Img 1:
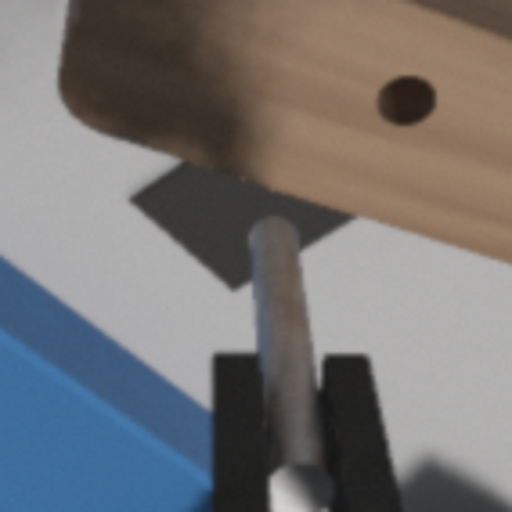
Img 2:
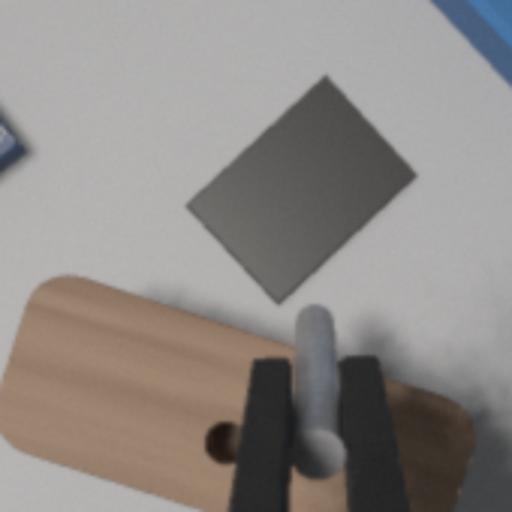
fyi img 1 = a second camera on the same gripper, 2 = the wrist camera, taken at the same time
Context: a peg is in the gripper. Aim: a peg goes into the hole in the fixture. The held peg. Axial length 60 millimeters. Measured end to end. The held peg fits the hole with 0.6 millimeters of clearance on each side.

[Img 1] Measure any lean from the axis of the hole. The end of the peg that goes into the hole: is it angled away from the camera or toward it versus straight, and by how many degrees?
Away from the camera, 18°
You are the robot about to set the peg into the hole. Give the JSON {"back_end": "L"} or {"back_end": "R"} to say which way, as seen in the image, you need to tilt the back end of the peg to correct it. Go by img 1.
{"back_end": "L"}
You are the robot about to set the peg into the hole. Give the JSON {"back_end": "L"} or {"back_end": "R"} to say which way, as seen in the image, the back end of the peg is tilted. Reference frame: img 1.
{"back_end": "R"}
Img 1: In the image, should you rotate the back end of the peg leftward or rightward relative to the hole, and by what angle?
Leftward, 3°
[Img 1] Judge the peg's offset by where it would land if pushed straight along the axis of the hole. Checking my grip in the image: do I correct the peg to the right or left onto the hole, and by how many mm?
Right, 18.4 mm
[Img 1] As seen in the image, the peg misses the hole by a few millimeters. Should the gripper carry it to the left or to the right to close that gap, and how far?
To the right, 18.4 mm
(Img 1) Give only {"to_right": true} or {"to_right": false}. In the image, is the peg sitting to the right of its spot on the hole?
{"to_right": false}
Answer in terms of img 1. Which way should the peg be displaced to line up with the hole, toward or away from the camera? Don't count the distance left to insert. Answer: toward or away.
toward
